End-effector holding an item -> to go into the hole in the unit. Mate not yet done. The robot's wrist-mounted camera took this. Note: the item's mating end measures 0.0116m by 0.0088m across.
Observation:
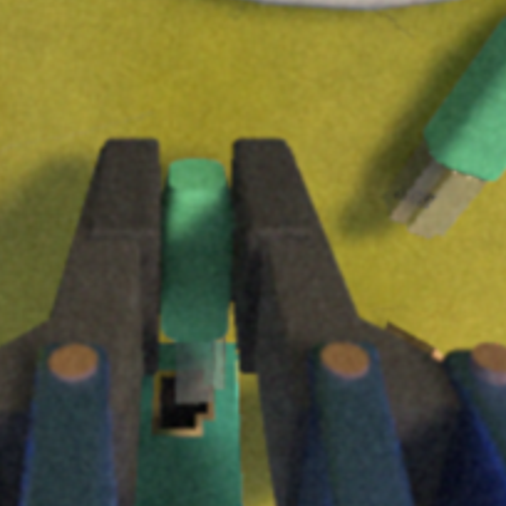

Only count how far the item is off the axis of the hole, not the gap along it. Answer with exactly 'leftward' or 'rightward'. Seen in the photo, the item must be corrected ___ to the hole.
leftward
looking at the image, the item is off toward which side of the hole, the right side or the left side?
the right side
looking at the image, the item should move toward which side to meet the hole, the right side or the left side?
the left side
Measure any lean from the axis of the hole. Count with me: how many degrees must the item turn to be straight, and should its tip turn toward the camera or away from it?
10 degrees, away from the camera.
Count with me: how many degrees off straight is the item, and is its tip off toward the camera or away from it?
10 degrees, toward the camera.
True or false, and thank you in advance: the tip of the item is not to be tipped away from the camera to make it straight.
False
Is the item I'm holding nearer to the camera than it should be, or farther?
It's farther than it should be.
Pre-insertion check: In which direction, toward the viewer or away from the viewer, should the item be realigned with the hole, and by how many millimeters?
Toward the viewer, 3.0 mm
